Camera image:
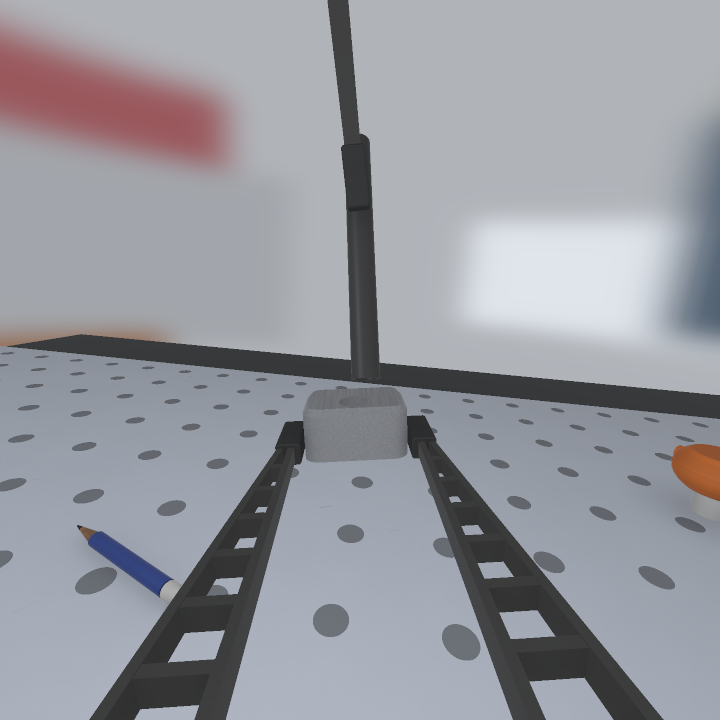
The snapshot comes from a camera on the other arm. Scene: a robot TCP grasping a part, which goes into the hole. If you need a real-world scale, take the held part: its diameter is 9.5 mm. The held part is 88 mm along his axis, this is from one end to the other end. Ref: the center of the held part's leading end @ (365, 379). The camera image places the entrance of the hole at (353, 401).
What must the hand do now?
Tilt the part's rear end 22° towards the camera, pivoting on its leading end. Move the part 4.5 mm left and 8.6 mm away from the camera. Then slide it straight in.
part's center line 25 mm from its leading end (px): (363, 306)
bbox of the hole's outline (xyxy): [338, 396, 368, 406]
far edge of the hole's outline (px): (353, 396)
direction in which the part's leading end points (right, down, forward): [0.04, 0.98, -0.18]
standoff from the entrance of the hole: 10.5 mm
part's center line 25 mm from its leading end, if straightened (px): (363, 302)
